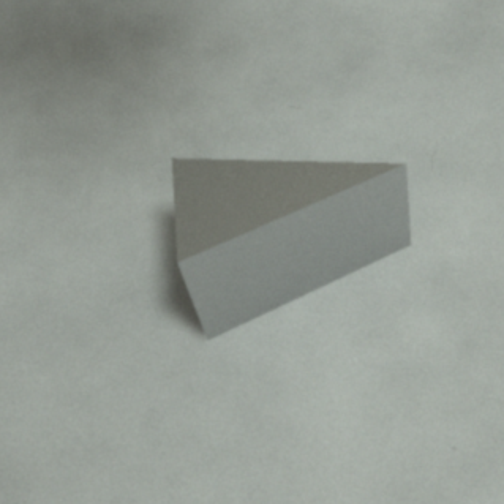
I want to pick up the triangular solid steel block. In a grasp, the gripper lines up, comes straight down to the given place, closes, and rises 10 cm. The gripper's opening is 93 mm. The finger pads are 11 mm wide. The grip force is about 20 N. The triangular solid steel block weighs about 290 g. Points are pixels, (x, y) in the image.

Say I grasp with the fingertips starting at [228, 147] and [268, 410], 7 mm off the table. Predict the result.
It's held firmly, and lifts cleanly.
